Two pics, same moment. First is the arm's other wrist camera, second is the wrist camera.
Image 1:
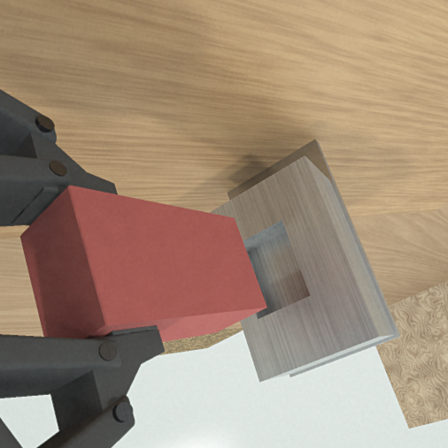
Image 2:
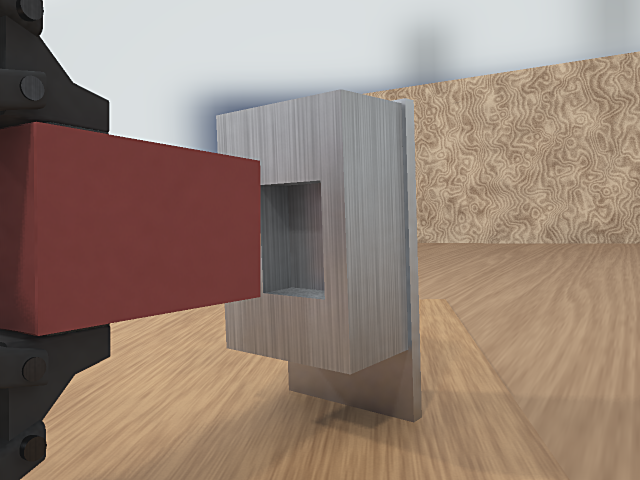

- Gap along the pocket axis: 36 mm
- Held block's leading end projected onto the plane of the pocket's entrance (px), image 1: (265, 284)
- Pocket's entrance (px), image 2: (290, 239)
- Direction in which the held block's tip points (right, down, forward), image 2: [0.53, -0.01, 0.85]
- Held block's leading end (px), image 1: (225, 276)
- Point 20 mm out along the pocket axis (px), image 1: (249, 264)
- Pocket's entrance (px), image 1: (269, 269)
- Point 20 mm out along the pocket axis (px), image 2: (250, 243)
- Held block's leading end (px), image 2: (223, 229)
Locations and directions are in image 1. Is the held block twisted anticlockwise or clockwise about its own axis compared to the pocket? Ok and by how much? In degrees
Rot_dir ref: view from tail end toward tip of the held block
0 degrees
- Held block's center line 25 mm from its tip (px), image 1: (181, 276)
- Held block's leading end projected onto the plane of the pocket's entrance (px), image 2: (299, 223)
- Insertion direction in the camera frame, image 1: [0.42, 0.10, 0.90]
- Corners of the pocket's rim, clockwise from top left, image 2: (258, 185), (320, 180), (324, 299), (263, 293)
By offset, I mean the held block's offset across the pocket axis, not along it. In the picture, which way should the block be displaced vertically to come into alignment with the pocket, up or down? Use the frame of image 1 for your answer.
Up
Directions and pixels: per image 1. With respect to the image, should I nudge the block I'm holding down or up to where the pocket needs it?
up
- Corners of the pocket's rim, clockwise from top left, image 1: (233, 246), (282, 219), (310, 295), (257, 319)
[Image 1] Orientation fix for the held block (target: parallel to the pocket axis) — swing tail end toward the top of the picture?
Yes
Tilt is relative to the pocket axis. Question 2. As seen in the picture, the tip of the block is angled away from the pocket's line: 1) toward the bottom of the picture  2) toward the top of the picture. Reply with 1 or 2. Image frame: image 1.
2
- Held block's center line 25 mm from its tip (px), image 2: (161, 229)
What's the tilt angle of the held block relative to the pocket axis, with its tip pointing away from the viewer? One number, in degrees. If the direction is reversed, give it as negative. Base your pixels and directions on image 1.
-5
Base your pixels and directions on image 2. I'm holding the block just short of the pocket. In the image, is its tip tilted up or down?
Down
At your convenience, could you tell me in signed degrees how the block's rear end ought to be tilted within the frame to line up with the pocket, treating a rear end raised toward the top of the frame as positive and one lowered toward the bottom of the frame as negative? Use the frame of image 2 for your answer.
-2°
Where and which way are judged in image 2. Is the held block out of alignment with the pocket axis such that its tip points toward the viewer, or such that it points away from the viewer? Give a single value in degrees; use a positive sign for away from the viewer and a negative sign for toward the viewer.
+9
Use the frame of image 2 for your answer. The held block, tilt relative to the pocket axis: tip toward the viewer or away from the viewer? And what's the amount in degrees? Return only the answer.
9 degrees away
